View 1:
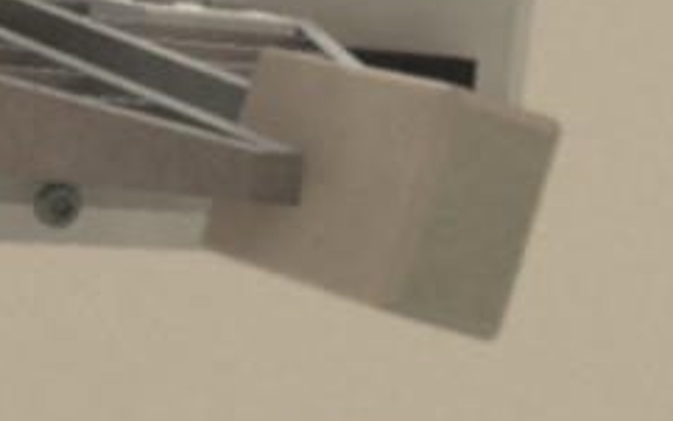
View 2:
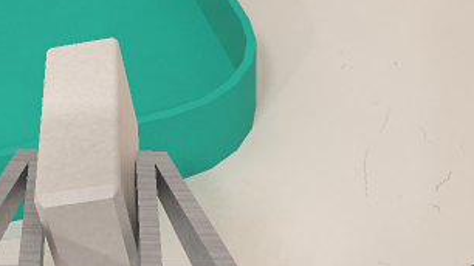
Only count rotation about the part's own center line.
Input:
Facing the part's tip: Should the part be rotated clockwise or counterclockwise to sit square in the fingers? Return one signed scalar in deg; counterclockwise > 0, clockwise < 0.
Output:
12.6

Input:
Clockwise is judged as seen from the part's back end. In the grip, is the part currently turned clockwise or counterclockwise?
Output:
counterclockwise

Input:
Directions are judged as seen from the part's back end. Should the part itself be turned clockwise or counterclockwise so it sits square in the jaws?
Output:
clockwise

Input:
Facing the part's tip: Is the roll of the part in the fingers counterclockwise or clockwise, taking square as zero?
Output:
clockwise
